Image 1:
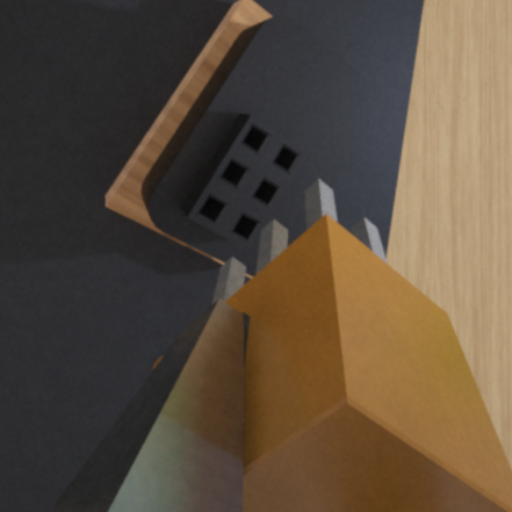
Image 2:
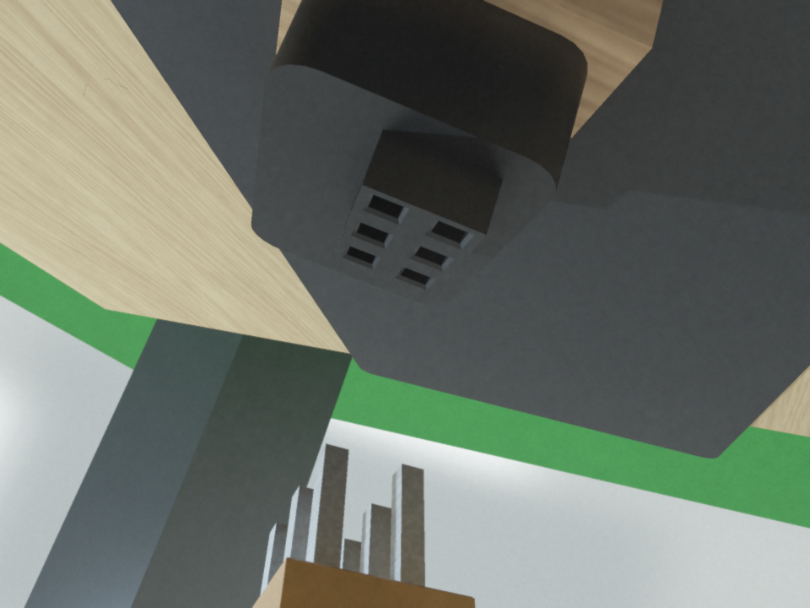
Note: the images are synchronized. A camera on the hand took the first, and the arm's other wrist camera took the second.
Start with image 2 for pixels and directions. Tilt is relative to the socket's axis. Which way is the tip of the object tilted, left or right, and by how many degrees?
Left, 11.7 degrees
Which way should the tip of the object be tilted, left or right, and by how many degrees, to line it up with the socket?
Right, 11.7 degrees
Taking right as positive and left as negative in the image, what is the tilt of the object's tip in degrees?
-11.7°
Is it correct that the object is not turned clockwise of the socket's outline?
No
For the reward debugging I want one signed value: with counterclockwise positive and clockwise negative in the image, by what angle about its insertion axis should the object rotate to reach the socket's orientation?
5.9°
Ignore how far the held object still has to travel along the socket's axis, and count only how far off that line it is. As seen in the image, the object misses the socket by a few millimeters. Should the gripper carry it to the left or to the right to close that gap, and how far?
To the left, 4.5 mm
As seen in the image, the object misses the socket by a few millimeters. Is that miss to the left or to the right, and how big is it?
To the right, 4.5 mm
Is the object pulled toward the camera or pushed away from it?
pulled
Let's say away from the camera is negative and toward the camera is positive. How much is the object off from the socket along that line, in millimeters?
+5.6 mm
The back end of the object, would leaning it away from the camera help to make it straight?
Yes
